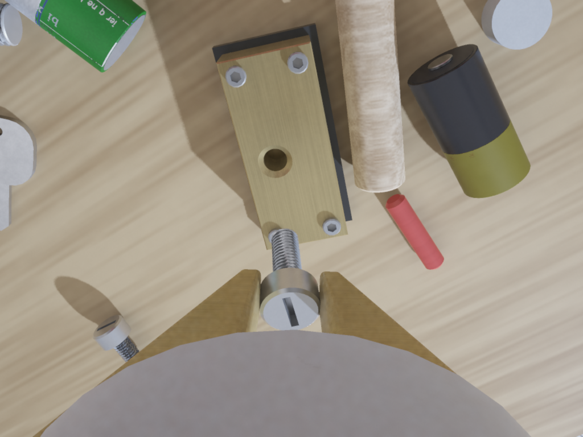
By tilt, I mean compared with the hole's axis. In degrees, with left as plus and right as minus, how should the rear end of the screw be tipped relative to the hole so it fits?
+4°
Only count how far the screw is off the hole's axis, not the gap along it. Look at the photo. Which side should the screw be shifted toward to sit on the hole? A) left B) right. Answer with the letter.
A
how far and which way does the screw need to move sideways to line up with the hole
4.3 mm left
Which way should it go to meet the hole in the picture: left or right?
Left
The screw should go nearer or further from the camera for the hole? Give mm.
Nearer, 7.1 mm.
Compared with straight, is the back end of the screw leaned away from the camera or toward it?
Away from the camera
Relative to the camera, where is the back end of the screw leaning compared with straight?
Away from the camera
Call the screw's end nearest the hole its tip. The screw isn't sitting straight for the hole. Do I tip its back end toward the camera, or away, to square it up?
Toward
